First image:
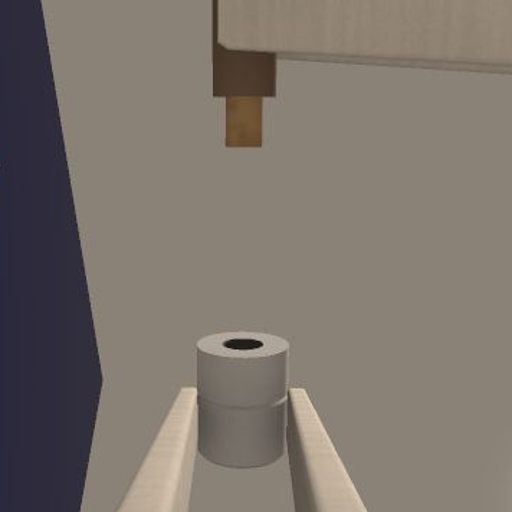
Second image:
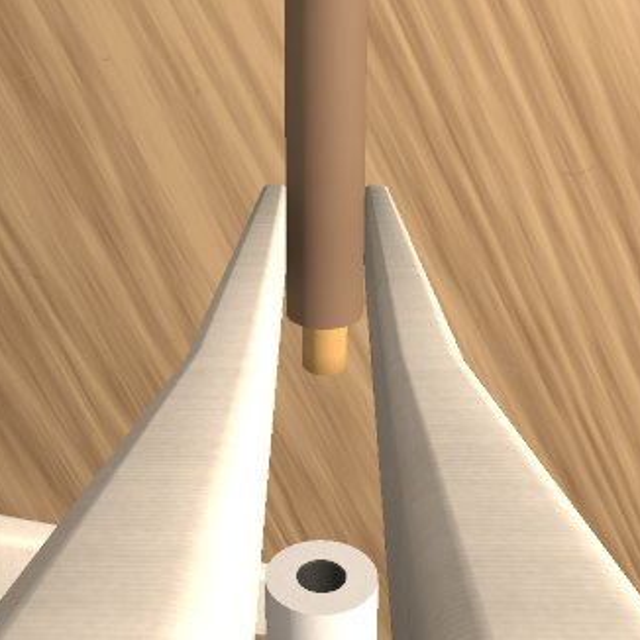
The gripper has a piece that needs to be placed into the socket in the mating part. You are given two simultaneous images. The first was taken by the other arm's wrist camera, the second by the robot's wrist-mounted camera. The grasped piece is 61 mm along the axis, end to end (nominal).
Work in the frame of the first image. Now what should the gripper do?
It's lined up and straight, so slide it straight in.
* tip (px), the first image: (243, 146)
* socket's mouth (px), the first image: (242, 344)
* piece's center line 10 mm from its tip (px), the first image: (244, 91)
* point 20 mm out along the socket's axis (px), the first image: (243, 246)
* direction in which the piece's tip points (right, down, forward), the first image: [0.00, 0.95, 0.31]
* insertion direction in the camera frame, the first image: [0.00, 0.95, 0.31]
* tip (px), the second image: (324, 365)
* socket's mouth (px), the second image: (321, 575)
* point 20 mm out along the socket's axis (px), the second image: (322, 471)
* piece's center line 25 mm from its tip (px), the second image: (324, 214)
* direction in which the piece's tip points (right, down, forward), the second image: [0.00, 0.96, 0.28]
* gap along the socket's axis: 3.89 cm
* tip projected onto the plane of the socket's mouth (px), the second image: (322, 575)
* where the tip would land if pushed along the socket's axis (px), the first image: (242, 343)
